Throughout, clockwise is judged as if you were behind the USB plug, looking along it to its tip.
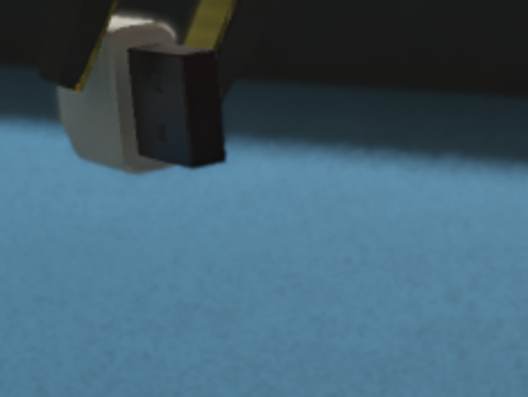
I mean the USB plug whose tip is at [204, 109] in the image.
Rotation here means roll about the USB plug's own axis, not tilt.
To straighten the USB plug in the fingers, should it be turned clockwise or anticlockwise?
Anticlockwise

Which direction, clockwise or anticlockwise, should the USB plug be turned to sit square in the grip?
Anticlockwise
